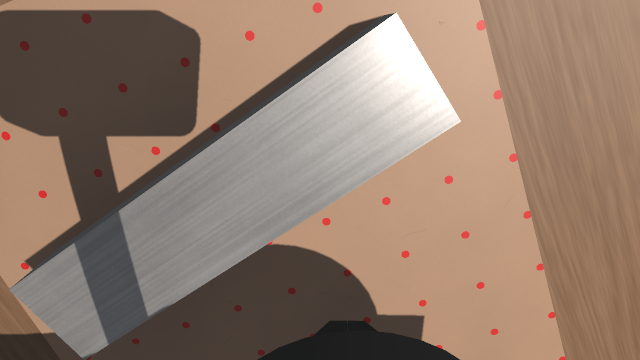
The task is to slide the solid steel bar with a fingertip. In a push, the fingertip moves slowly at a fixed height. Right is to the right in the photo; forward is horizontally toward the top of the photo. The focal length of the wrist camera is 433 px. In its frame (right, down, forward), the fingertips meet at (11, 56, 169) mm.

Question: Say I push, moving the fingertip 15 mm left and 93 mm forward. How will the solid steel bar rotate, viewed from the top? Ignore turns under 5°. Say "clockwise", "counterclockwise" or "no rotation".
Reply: counterclockwise

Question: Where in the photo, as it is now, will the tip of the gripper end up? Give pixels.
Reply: (306, 79)
